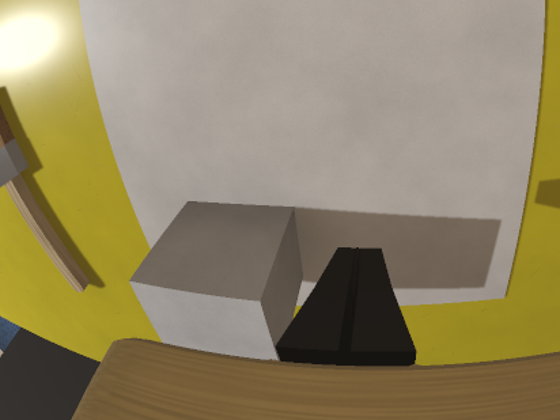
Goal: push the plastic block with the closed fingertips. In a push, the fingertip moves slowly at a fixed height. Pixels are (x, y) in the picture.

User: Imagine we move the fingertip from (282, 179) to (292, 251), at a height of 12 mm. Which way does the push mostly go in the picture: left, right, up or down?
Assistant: down

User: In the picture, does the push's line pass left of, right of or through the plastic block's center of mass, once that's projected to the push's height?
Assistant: Right of it

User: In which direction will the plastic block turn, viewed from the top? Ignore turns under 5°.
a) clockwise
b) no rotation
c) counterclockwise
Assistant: a
